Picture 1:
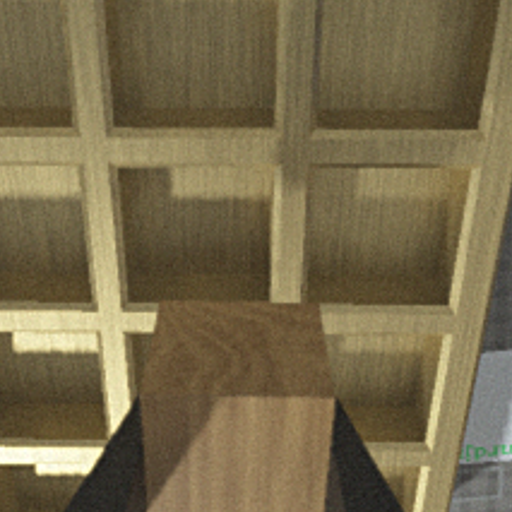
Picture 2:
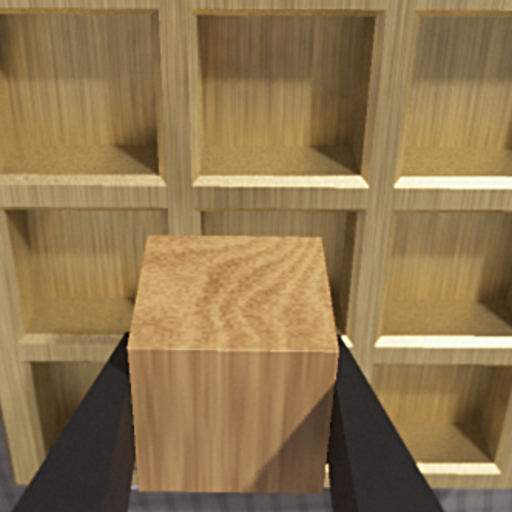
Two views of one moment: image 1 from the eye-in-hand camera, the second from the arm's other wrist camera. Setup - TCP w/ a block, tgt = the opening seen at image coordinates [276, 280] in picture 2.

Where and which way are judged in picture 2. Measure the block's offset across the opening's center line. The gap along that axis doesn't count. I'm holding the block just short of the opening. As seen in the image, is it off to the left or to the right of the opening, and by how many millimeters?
To the left, 10 mm
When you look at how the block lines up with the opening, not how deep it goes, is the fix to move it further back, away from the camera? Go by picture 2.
Yes
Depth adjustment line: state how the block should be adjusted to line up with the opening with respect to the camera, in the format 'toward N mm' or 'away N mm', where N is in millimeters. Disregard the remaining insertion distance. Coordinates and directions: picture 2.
away 17 mm
